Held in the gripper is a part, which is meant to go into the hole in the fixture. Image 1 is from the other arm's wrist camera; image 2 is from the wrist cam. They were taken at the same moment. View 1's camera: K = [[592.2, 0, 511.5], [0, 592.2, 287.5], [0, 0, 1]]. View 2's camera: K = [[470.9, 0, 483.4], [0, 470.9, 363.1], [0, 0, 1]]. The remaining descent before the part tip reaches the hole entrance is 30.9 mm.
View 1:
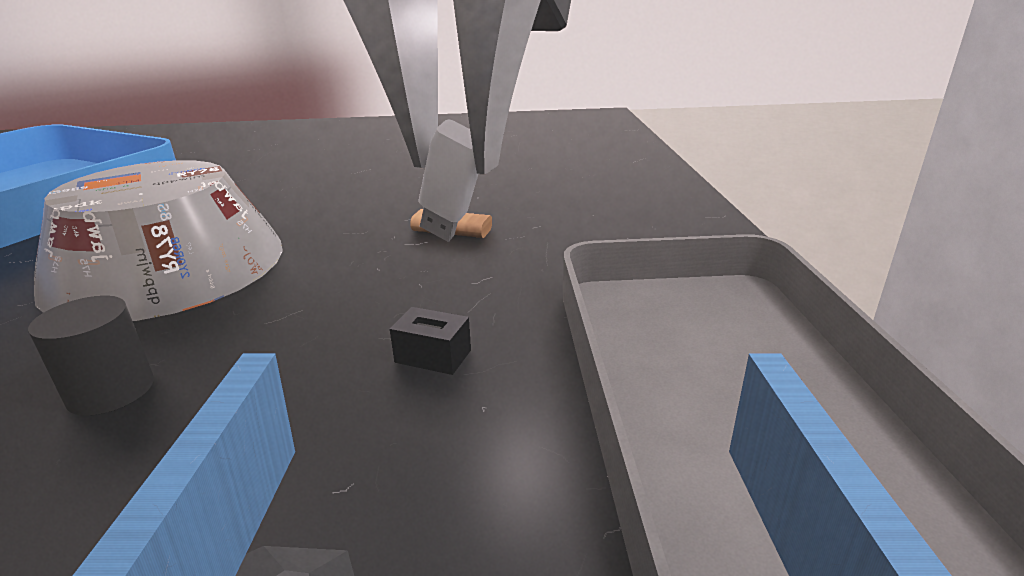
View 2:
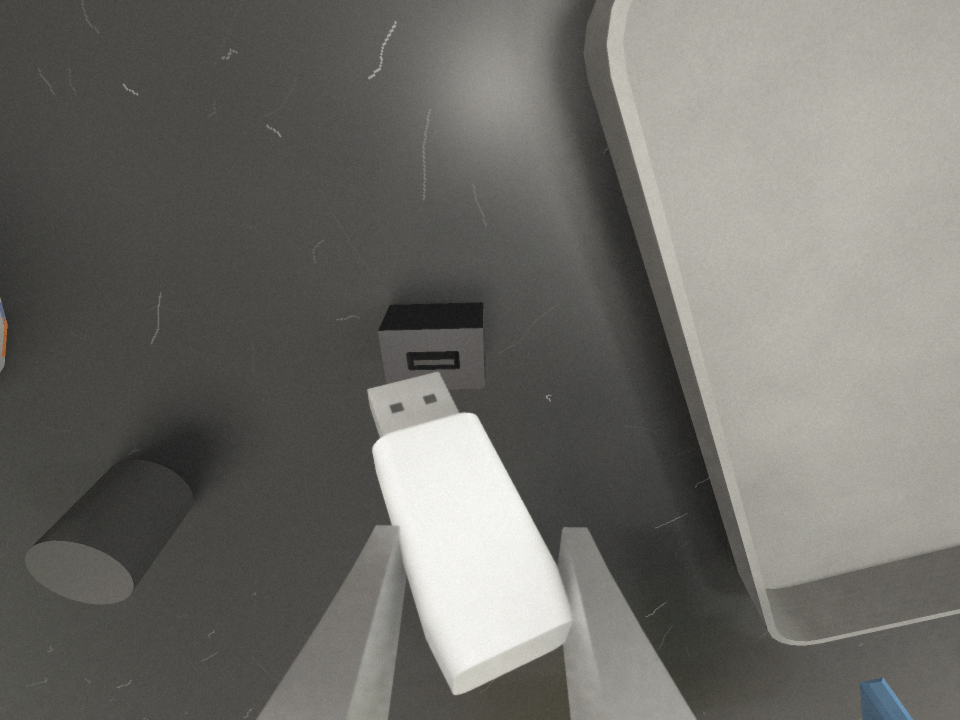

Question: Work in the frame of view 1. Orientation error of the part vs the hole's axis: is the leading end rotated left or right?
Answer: Left

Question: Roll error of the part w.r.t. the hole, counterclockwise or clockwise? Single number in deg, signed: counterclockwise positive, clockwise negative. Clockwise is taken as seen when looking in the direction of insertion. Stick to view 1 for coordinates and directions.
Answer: -2

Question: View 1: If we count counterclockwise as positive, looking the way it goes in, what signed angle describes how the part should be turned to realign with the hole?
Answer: 2°

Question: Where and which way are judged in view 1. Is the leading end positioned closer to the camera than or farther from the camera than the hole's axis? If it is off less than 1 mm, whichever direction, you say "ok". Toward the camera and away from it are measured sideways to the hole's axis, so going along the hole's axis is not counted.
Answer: Farther

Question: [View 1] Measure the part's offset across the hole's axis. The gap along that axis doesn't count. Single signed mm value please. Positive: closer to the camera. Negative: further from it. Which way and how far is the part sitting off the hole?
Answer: -11.2

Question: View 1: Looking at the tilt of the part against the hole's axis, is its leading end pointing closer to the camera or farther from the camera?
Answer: Farther

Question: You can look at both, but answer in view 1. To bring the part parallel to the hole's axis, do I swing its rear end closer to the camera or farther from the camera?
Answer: Farther

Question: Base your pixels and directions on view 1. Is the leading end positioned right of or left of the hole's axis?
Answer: Right
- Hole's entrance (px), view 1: (429, 322)
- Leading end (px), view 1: (436, 231)
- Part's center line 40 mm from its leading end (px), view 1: (459, 140)
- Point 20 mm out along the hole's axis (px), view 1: (424, 273)
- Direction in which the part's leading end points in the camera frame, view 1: [-0.27, 0.63, 0.73]
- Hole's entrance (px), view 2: (433, 360)
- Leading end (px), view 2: (404, 388)
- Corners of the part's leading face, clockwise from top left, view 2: (366, 388), (438, 370), (439, 389), (369, 407)
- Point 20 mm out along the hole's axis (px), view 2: (423, 411)
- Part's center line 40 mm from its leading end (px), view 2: (505, 635)
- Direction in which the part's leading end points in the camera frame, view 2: [-0.39, -0.64, 0.67]
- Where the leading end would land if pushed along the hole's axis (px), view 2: (425, 312)
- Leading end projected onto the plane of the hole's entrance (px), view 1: (443, 305)

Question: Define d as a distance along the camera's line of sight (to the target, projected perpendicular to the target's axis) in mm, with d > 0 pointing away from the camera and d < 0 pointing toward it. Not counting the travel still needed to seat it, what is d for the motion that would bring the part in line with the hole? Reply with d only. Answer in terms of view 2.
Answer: 11.8

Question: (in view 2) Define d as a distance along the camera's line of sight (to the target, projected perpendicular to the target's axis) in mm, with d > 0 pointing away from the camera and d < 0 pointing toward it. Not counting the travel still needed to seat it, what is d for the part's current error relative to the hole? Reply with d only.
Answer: -11.8

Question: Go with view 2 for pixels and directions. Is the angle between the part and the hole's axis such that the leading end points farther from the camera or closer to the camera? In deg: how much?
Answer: Closer, 6°

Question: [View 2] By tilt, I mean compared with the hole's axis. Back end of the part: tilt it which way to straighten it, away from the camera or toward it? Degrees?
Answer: Toward the camera, 6°

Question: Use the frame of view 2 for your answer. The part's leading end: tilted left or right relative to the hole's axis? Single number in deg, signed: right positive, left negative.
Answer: -26

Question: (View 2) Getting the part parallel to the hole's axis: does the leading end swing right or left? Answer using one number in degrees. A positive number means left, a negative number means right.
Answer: -26
